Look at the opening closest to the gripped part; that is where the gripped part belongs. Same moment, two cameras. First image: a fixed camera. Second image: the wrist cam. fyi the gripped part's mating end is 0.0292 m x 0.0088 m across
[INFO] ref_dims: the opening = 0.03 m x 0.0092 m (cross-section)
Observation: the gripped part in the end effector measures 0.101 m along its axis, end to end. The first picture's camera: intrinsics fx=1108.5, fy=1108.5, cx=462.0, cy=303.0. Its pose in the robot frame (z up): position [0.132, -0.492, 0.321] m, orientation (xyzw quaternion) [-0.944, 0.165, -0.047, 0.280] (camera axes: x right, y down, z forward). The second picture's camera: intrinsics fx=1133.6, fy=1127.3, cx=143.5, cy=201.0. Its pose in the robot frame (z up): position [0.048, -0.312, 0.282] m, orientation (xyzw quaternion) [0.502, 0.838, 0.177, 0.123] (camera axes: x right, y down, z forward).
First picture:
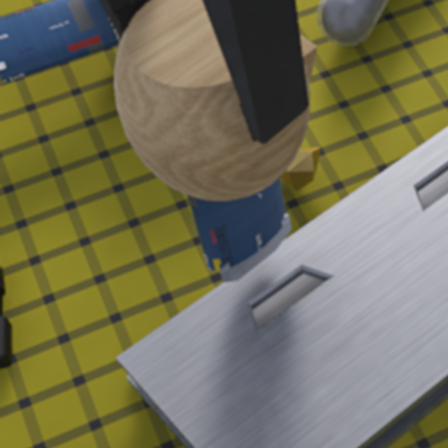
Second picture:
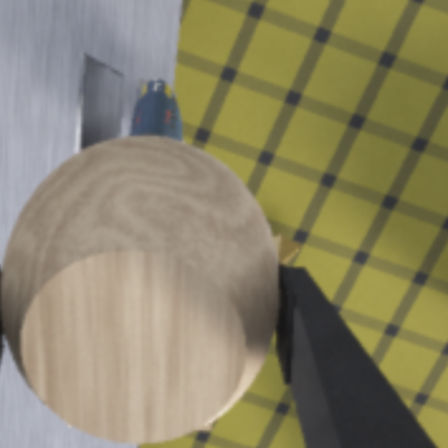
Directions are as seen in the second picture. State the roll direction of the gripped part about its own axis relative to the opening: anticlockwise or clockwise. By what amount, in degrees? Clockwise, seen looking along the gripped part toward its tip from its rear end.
Anticlockwise, 5 deg
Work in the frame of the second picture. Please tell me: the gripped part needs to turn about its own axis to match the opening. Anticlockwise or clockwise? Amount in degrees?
Clockwise, 5 deg
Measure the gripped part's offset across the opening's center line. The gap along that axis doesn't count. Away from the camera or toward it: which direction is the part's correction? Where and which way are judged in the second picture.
Away from the camera.
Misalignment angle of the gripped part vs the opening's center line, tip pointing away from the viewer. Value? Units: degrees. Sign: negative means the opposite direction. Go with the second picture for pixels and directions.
-1
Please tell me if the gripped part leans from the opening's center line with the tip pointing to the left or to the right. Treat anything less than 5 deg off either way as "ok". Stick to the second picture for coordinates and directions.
ok
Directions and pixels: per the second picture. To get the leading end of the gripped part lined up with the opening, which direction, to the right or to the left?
Left
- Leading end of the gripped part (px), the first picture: [252, 261]
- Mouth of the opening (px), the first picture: [285, 293]
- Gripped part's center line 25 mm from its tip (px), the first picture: [241, 215]
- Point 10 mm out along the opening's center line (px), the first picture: [281, 276]
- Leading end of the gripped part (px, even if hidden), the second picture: [158, 123]
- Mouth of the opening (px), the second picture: [99, 116]
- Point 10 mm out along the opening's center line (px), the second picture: [97, 131]
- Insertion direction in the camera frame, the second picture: [0.03, -0.42, 0.91]
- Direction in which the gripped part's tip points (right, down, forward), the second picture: [0.05, -0.44, 0.90]
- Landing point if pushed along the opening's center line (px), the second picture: [159, 116]
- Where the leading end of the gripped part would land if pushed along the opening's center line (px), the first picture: [254, 269]
